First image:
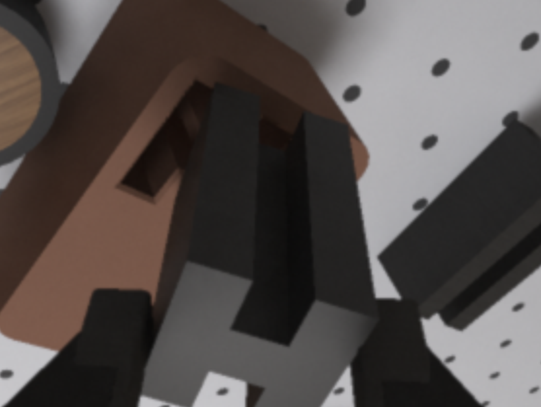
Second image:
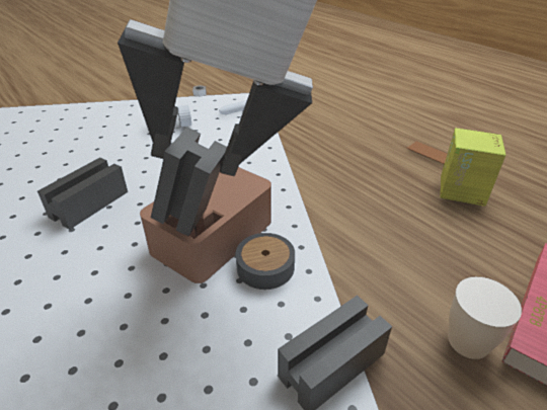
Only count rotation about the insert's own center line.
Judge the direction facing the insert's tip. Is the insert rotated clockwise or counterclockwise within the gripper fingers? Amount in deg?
19° counterclockwise

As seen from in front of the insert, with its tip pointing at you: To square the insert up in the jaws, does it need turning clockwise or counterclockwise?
clockwise

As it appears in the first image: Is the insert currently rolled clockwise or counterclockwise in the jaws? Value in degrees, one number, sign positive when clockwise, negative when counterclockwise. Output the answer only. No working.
+19

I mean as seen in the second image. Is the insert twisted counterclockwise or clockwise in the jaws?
clockwise
